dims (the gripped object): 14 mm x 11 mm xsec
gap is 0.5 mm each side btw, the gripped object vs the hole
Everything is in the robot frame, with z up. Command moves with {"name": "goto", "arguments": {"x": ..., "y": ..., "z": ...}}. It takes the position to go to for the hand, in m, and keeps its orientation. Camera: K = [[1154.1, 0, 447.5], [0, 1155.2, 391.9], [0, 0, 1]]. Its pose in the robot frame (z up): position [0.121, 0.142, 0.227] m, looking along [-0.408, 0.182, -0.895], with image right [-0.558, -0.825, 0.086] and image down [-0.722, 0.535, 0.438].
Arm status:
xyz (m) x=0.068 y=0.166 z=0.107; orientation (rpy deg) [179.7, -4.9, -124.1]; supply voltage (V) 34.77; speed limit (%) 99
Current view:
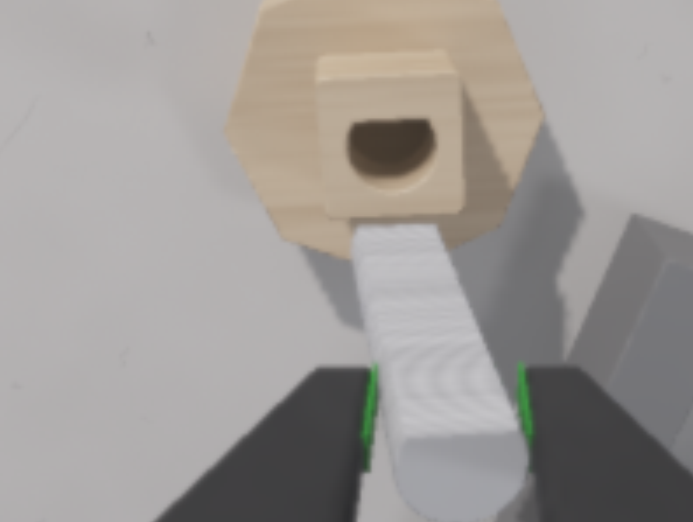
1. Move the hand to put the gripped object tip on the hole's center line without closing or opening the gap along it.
{"name": "goto", "arguments": {"x": 0.076, "y": 0.160, "z": 0.107}}
